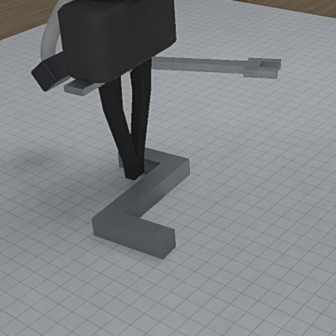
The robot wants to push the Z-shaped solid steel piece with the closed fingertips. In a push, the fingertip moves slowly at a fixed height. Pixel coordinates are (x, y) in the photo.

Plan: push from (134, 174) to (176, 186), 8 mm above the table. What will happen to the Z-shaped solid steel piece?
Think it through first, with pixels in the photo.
In the photo, it goes mostly right.
The center of mass is at (144, 194).
The push's line passes above the center of mass.
Pushing right, above the center of mass, turns it clockwise.
Answer: It slides, and turns clockwise by about 20° (seen from above).
